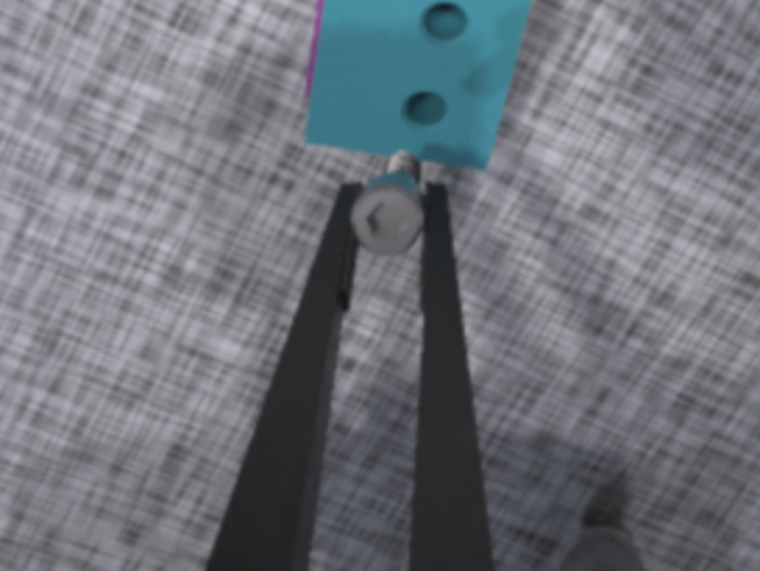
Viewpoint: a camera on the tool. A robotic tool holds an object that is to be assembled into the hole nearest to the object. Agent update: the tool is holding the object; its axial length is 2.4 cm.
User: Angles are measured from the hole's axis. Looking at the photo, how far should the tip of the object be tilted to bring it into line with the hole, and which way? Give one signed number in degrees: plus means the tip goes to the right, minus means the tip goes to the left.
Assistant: -3°

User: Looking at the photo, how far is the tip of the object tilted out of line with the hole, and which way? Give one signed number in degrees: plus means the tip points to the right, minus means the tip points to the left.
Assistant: 3°

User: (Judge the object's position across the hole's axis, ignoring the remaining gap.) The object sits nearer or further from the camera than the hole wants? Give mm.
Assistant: Further, 1.1 mm.

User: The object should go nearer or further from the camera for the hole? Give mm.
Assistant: Nearer, 1.1 mm.

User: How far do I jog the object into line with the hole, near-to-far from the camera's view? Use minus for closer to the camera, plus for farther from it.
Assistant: -1.1 mm

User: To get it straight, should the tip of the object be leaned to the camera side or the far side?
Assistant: Lean it 26° to the camera side.

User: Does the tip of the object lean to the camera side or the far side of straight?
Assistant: It leans to the far side, by 26°.

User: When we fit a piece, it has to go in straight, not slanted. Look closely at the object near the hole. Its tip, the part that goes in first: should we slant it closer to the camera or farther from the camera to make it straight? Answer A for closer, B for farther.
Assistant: A

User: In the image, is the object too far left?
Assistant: Yes

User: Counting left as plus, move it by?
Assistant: -2.7 mm

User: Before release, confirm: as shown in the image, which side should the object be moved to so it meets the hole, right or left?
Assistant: Right
